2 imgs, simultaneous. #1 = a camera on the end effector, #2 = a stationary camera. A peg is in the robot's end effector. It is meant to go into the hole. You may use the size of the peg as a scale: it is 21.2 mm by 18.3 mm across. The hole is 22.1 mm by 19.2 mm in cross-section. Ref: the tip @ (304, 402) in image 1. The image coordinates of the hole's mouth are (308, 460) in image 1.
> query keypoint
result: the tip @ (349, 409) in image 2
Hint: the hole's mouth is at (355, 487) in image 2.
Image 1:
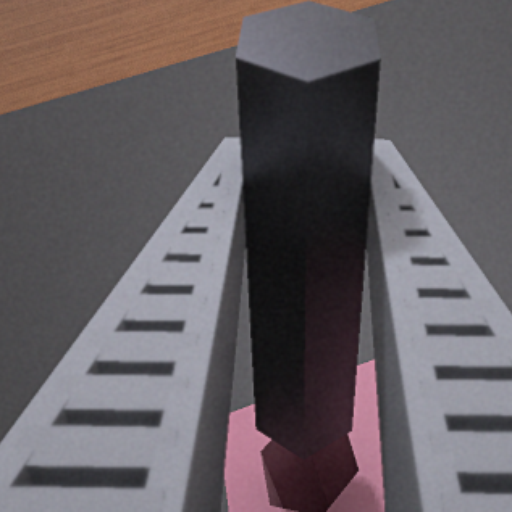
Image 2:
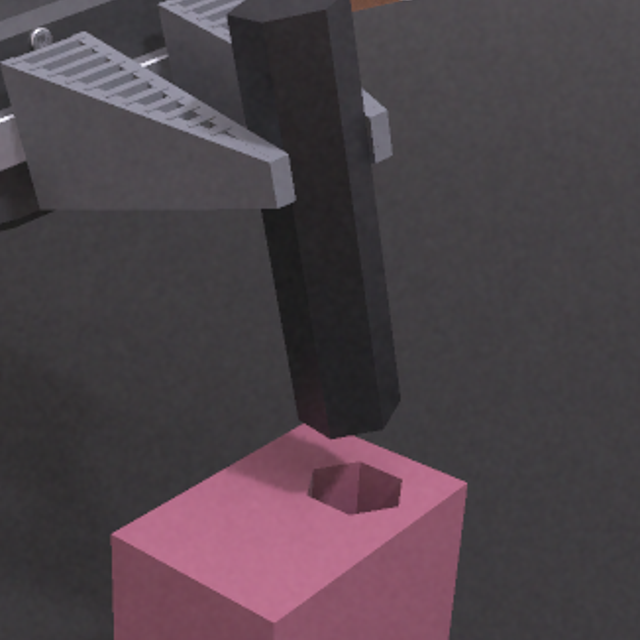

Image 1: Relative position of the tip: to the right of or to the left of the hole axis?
right

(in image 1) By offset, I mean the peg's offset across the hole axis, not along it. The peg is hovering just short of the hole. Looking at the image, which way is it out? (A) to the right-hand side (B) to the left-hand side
A

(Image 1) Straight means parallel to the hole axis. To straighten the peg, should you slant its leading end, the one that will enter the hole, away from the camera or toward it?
toward

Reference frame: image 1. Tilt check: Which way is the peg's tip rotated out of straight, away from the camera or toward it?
The tip is rotated 6° away from the camera.

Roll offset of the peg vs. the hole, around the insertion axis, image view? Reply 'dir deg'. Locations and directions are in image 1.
cw 15

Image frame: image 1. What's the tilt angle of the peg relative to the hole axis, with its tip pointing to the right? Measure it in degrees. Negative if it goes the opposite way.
-11

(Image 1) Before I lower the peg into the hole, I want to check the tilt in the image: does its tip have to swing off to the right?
Yes
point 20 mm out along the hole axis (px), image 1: (288, 403)
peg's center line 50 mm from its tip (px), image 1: (306, 219)
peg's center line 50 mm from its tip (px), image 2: (315, 184)
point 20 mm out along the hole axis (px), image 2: (361, 403)
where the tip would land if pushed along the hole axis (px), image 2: (343, 491)
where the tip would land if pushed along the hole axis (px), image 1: (323, 458)
